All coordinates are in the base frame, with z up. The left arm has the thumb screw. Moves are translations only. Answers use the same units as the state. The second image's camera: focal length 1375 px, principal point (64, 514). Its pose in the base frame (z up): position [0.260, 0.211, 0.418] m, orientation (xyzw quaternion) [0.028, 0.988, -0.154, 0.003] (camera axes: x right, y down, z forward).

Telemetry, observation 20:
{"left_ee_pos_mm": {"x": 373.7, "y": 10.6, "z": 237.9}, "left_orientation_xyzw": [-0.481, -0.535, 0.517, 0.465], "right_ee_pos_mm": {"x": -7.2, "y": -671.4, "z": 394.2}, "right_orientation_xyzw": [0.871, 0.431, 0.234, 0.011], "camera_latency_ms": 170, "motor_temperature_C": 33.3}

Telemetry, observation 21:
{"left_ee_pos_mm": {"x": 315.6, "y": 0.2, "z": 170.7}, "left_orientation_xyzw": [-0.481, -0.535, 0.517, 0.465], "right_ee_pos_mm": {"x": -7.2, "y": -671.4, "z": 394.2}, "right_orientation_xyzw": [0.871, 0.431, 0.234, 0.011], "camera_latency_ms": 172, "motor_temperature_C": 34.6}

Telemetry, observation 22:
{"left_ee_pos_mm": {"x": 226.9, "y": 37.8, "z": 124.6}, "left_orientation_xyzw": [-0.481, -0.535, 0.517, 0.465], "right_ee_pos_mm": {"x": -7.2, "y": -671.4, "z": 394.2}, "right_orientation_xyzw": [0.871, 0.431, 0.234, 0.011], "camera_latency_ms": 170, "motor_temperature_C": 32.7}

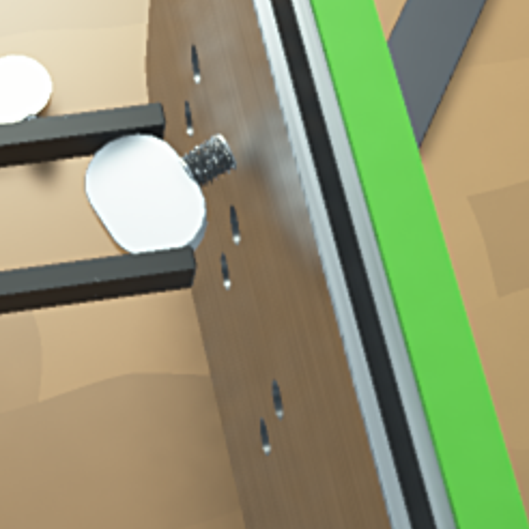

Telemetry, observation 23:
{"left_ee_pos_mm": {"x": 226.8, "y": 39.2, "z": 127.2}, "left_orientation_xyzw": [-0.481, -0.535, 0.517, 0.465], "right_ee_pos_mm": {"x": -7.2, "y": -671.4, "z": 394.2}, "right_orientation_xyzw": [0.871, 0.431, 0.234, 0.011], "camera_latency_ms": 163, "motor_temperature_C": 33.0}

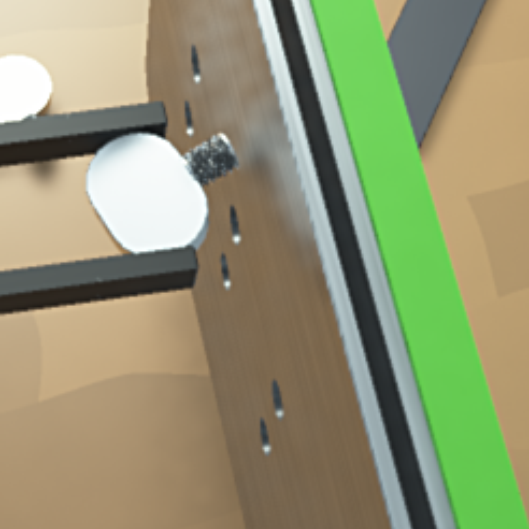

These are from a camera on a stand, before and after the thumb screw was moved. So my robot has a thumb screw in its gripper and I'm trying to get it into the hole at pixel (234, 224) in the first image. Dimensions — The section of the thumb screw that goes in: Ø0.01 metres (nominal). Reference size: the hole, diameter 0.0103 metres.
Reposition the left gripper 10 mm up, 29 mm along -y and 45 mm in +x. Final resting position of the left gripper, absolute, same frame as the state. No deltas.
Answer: {"x": 271.8, "y": 10.2, "z": 137.2}
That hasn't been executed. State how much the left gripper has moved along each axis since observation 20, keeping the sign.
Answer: {"x": -146.9, "y": 28.6, "z": -110.7}
